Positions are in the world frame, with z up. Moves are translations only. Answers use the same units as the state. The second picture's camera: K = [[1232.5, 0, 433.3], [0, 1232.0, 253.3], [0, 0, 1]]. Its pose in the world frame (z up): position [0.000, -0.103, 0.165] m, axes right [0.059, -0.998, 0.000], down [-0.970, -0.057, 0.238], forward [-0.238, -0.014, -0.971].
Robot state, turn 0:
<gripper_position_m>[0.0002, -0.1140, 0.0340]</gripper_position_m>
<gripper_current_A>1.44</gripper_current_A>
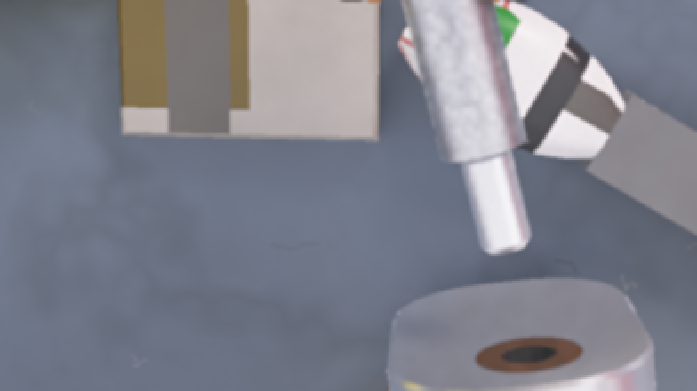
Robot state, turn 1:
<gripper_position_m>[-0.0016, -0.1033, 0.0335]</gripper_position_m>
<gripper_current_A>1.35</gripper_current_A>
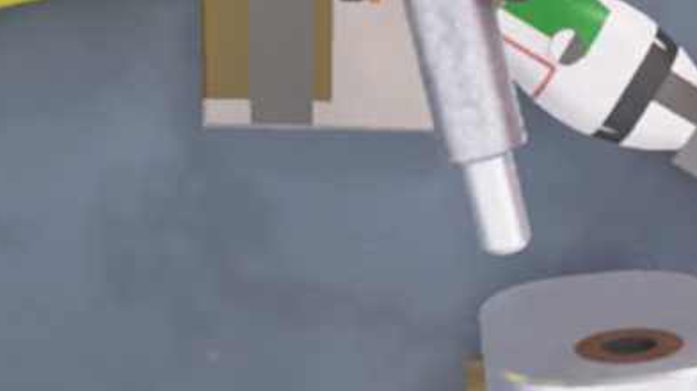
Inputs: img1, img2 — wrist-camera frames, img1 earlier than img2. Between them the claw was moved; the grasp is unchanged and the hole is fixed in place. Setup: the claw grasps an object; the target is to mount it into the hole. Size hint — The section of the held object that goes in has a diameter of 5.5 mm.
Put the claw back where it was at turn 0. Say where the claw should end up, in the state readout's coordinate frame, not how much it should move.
[0.0002, -0.1140, 0.0340]
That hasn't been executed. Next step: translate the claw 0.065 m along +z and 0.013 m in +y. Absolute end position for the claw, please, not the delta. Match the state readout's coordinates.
[-0.0016, -0.0903, 0.0985]
